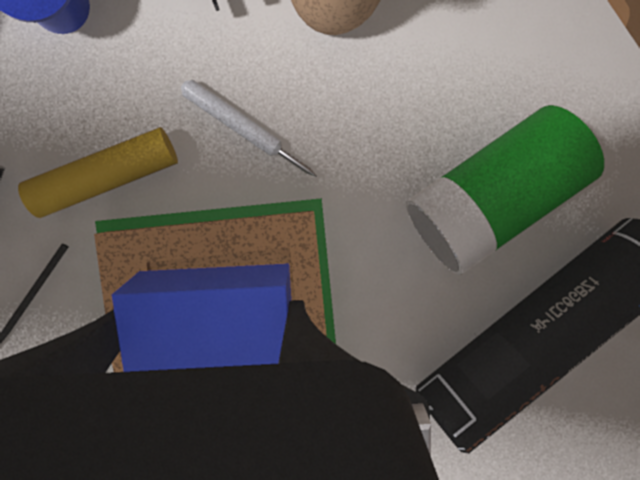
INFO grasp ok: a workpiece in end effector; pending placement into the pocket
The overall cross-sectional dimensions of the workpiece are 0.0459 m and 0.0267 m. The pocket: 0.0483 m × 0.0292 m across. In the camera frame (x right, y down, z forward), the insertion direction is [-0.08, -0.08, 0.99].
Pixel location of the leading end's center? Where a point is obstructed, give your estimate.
(218, 308)
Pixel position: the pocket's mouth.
(223, 297)
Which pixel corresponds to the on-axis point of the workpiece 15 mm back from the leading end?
(208, 327)
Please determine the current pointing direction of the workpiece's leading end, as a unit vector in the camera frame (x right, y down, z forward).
[-0.02, -0.23, 0.97]
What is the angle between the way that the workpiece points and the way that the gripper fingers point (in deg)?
0°
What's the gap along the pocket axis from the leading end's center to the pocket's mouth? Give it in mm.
Hard to tell from nearly end-on: roughly 10 to 28 mm. A side view would help.
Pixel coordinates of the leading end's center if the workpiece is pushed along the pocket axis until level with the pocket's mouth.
(223, 299)
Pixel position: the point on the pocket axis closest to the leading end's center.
(218, 305)
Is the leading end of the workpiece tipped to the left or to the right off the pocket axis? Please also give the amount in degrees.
Right, 3°
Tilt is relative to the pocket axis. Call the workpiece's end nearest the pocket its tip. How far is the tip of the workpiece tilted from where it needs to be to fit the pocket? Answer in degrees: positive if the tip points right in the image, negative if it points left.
+3°
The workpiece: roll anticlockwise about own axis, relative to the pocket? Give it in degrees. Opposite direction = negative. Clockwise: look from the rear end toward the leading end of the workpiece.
-3
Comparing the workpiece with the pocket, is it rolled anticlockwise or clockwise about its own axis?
Clockwise
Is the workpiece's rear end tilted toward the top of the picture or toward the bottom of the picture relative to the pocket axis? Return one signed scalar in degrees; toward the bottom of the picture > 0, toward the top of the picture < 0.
9
